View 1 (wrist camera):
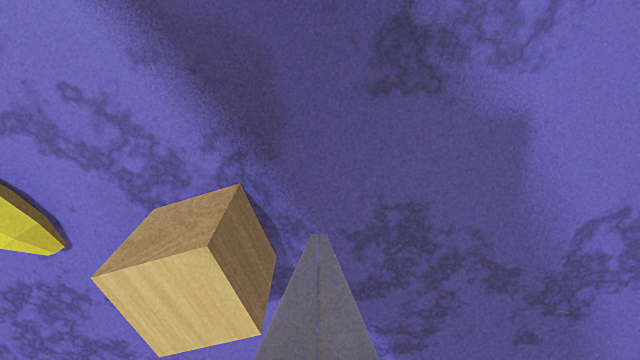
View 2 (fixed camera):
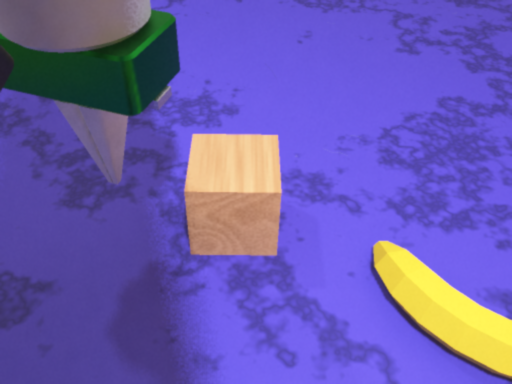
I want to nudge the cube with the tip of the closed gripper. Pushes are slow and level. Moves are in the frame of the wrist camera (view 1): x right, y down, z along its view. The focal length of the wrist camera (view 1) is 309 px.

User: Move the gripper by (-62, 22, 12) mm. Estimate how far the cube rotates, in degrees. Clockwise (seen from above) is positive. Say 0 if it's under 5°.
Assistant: -15

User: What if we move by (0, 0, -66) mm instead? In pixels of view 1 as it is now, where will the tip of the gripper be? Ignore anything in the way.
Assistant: (318, 291)

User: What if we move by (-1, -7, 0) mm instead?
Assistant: (316, 220)

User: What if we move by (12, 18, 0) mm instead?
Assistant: (346, 278)

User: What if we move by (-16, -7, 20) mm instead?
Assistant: (286, 216)

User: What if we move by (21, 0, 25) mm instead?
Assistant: (358, 228)

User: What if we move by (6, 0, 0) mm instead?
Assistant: (331, 236)

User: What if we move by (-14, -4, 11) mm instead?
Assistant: (290, 223)
